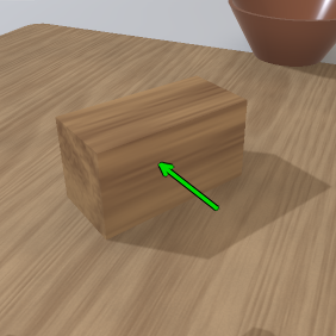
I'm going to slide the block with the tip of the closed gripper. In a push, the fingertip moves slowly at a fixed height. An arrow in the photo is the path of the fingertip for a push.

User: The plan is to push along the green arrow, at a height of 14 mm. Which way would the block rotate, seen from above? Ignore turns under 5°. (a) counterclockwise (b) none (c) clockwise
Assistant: b
